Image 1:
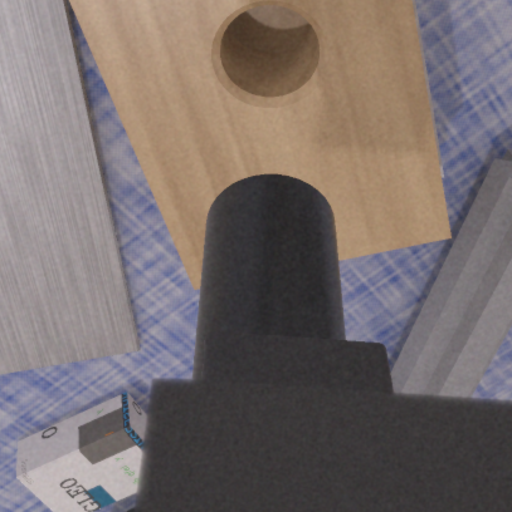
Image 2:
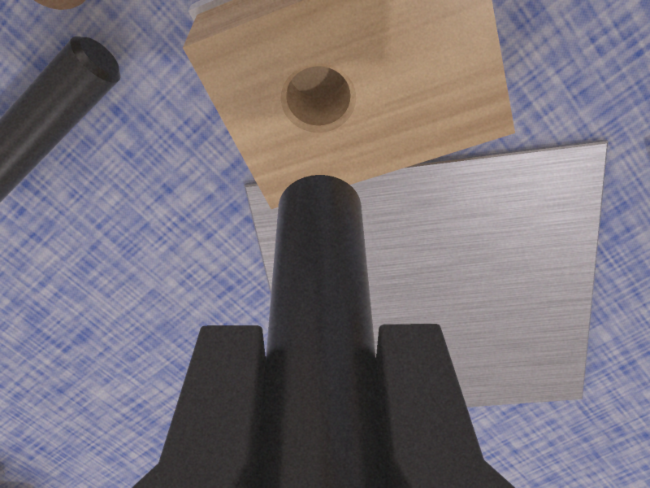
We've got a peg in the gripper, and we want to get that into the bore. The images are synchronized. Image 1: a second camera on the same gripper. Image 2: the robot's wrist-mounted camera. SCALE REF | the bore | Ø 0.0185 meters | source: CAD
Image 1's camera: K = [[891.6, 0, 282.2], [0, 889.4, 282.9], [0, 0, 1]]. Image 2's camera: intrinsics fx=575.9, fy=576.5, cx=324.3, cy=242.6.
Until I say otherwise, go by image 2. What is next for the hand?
It's lined up and straight, so push it straight in.
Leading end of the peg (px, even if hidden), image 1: (270, 219)
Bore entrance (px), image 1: (269, 56)
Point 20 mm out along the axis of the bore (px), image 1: (270, 112)
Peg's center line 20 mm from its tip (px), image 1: (270, 315)
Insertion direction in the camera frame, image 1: [-0.01, -0.66, 0.75]
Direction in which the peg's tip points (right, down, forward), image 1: [-0.01, -0.66, 0.75]
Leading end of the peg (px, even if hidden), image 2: (319, 203)
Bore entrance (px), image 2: (318, 99)
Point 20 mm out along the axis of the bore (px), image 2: (319, 135)
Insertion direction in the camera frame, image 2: [-0.02, -0.65, 0.76]
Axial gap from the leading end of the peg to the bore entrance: 0.0495 m
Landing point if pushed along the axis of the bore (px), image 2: (318, 99)
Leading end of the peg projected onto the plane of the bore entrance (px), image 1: (269, 56)
